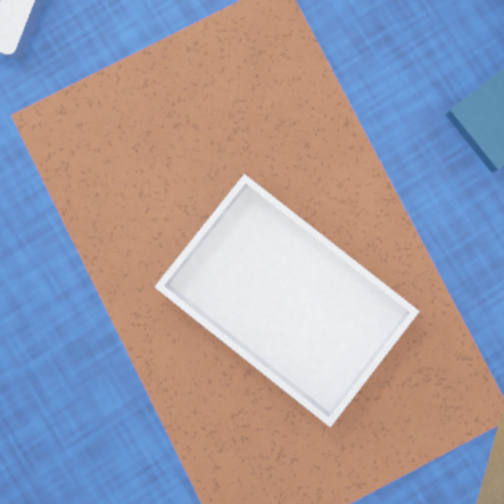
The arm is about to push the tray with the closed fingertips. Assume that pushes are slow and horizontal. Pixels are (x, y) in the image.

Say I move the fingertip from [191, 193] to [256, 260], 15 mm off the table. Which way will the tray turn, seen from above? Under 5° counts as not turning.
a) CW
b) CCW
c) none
c
